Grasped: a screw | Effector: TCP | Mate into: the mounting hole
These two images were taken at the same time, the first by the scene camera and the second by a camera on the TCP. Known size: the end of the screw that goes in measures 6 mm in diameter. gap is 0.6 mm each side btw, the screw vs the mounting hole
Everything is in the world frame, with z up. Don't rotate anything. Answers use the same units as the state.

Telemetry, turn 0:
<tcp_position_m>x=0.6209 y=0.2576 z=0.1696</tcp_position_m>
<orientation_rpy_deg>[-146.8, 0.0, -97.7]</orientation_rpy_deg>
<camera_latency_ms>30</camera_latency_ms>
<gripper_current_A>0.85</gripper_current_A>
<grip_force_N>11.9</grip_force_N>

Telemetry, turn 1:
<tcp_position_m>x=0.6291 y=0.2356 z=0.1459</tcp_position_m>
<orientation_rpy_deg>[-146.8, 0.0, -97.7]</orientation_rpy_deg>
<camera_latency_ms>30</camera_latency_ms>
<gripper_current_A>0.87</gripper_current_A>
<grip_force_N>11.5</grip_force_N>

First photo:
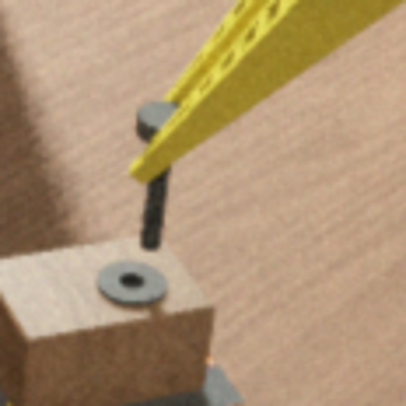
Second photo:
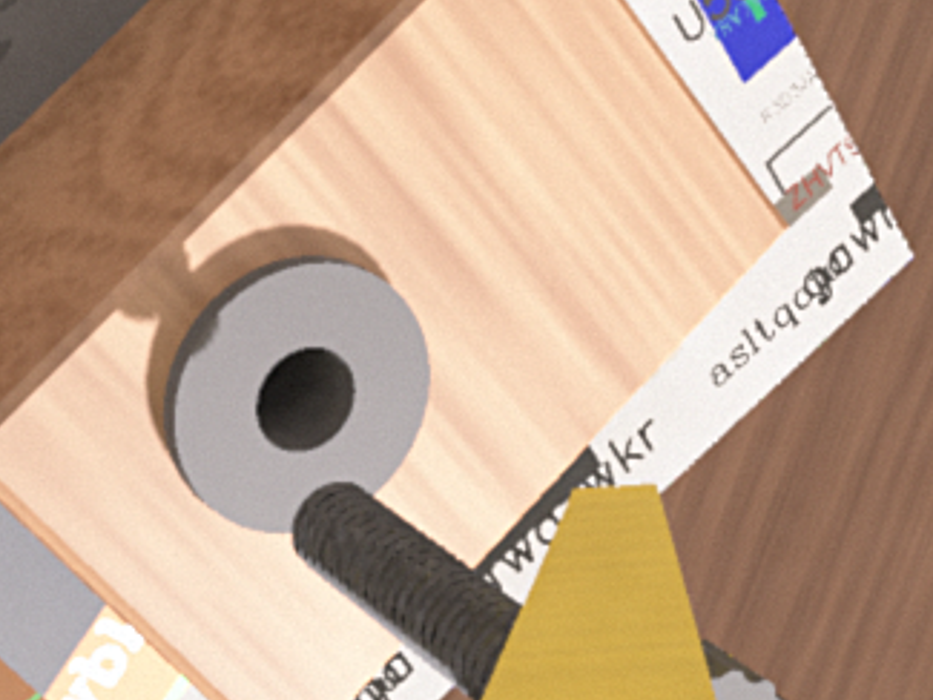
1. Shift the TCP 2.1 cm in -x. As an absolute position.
x=0.6081 y=0.2356 z=0.1459
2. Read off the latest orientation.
[-146.8, 0.0, -97.7]
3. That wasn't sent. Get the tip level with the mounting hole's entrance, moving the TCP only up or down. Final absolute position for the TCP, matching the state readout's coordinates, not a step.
x=0.6291 y=0.2356 z=0.1374
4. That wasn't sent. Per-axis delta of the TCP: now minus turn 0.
x=0.0082 y=-0.0220 z=-0.0237
